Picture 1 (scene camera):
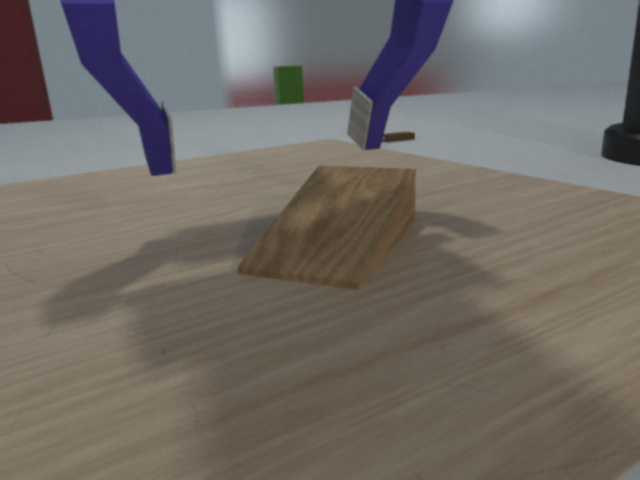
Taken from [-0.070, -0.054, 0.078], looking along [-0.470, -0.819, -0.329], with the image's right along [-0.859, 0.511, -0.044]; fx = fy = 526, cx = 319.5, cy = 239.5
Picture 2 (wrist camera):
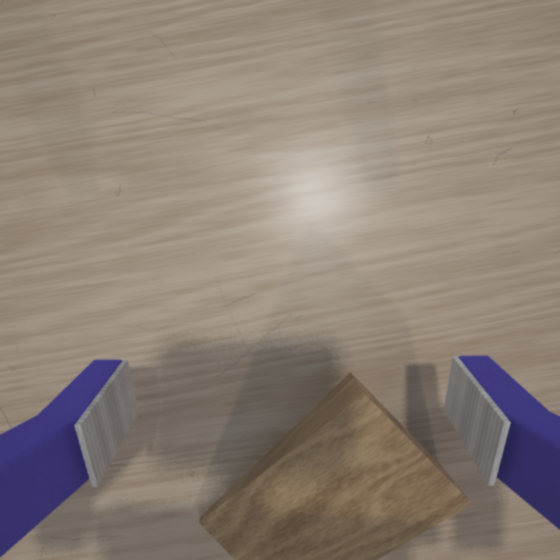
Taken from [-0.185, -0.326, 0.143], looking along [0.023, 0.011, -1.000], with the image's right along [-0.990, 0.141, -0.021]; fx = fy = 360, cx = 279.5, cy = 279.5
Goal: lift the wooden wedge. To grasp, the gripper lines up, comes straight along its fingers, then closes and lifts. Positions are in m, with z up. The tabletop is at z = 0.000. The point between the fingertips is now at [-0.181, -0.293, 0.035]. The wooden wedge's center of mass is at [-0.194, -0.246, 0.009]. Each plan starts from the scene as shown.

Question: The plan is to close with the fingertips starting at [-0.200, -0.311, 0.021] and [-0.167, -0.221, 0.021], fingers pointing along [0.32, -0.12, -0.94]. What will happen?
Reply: It slips out of the fingers as they lift.

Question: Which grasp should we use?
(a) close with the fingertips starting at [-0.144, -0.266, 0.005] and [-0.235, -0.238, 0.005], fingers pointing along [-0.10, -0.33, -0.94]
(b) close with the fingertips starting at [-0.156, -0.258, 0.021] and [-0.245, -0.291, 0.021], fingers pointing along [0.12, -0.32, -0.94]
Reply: (a)

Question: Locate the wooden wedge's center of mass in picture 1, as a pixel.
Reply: [345, 217]

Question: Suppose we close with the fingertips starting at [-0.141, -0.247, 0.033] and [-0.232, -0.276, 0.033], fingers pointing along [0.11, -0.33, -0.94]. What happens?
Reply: The fingers miss it, and close on air.

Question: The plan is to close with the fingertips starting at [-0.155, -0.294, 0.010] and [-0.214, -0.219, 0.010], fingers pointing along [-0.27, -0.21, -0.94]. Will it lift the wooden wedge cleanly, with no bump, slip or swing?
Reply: Yes.

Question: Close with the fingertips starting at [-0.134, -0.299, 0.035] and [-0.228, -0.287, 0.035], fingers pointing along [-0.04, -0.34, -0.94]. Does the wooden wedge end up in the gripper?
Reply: No

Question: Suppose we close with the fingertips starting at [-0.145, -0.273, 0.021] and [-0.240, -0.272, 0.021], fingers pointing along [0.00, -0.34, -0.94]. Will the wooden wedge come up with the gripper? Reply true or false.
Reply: false

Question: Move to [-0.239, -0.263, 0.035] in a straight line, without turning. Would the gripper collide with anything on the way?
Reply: No

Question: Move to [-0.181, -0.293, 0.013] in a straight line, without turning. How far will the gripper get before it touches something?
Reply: All the way

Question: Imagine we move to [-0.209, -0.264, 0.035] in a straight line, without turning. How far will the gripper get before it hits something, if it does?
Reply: All the way
